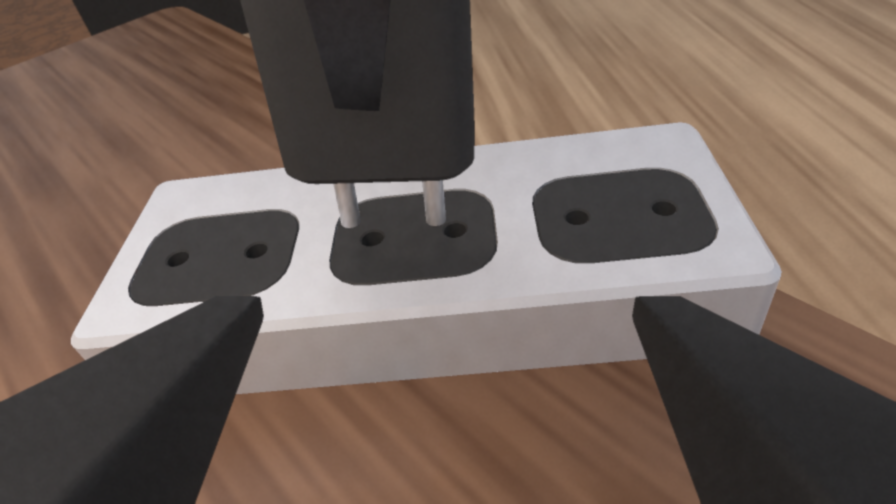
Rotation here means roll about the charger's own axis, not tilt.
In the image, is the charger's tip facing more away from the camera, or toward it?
away
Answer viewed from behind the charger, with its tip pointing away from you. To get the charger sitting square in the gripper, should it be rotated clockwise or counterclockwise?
counterclockwise
